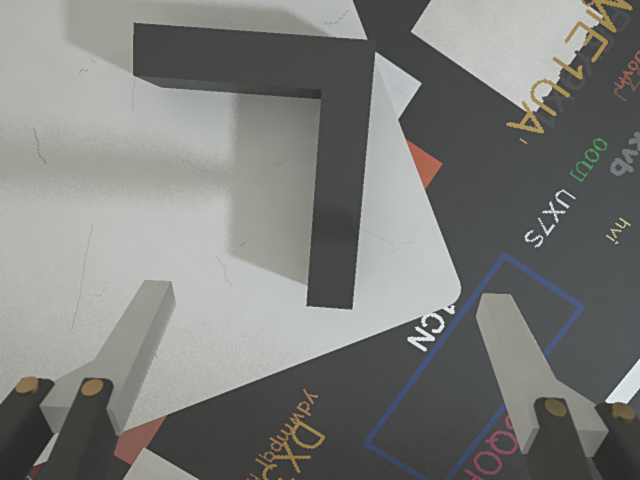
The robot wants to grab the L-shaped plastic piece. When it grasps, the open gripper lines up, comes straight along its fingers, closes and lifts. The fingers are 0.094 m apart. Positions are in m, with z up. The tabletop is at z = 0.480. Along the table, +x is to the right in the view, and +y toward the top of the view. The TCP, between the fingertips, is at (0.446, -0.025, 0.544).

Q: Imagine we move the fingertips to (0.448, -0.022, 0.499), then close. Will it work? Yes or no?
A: Yes

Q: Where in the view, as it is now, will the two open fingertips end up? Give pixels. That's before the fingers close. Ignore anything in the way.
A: (215, 253) and (449, 262)

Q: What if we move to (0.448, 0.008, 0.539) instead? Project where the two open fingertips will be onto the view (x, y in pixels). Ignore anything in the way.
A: (180, 183) and (486, 194)

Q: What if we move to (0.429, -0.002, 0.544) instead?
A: (113, 218) and (425, 230)
